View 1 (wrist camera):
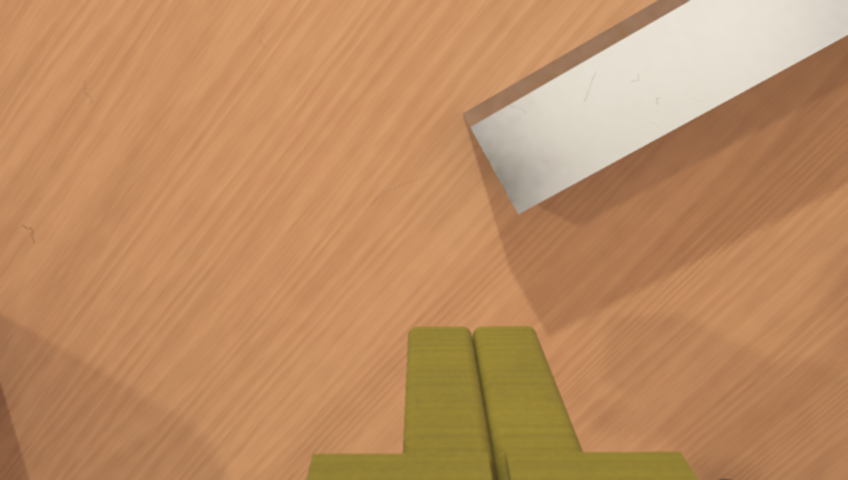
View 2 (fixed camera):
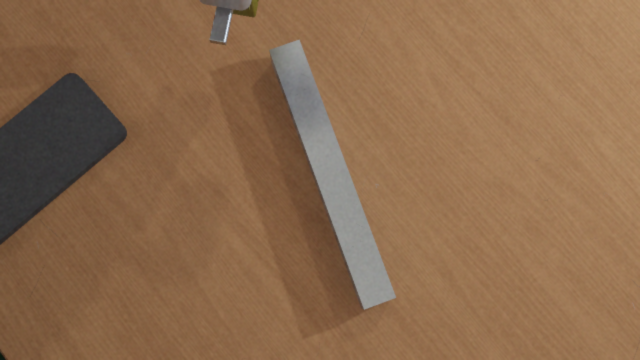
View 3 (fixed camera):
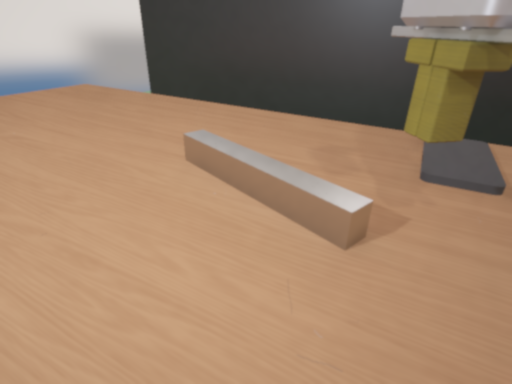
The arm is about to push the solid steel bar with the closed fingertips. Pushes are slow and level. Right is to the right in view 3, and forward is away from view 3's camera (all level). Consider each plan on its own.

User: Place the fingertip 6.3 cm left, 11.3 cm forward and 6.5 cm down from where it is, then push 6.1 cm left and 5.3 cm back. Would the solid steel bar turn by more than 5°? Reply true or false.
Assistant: true

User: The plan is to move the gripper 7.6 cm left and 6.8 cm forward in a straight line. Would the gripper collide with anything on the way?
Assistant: No

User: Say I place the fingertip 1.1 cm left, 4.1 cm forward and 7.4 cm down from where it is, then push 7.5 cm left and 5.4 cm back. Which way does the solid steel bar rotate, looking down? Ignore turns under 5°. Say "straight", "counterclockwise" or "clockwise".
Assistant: clockwise

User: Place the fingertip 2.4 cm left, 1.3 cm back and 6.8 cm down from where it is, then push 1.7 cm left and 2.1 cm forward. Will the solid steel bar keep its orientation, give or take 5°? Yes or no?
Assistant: Yes

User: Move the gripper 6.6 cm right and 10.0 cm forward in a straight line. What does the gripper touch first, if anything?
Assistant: Nothing

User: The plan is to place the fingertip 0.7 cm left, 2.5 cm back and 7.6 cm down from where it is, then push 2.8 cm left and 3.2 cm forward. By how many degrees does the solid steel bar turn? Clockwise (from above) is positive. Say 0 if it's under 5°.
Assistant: 0

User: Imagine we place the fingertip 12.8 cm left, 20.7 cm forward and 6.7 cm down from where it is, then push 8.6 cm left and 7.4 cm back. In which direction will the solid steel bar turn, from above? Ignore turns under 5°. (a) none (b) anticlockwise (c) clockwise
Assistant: b

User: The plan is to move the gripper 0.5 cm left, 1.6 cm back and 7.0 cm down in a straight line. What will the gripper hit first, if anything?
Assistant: Nothing

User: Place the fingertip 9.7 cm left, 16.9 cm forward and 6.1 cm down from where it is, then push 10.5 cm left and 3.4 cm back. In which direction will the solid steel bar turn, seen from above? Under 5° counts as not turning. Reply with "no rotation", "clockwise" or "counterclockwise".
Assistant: counterclockwise

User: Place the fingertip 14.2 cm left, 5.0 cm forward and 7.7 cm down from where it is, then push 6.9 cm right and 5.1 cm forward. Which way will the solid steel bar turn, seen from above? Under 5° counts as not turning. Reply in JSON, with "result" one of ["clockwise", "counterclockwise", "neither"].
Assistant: {"result": "counterclockwise"}
